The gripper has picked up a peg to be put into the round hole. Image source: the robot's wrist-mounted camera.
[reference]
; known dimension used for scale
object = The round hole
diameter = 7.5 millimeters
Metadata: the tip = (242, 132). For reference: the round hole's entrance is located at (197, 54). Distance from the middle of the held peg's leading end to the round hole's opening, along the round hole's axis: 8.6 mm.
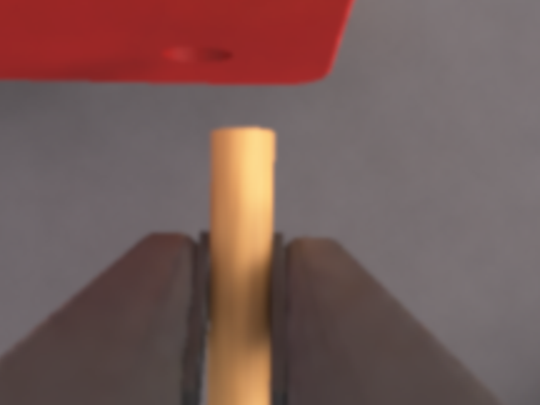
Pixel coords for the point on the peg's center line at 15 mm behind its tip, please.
(240, 278)
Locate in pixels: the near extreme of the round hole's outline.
(196, 46)
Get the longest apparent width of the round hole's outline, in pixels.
70
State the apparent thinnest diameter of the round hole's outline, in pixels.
15
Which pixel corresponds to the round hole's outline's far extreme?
(197, 62)
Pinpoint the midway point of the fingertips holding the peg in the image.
(240, 264)
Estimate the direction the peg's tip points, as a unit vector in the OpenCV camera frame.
[0.02, -1.00, 0.00]
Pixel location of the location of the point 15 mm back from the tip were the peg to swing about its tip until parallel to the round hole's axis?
(238, 278)
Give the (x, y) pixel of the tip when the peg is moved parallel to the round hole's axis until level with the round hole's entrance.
(244, 48)
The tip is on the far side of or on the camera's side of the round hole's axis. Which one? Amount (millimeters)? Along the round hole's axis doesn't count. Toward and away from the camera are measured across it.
3.3 mm to the camera's side
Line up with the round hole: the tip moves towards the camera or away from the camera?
away
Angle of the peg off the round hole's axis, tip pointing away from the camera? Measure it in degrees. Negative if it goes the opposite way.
-1
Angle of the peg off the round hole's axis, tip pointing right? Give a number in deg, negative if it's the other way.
-1
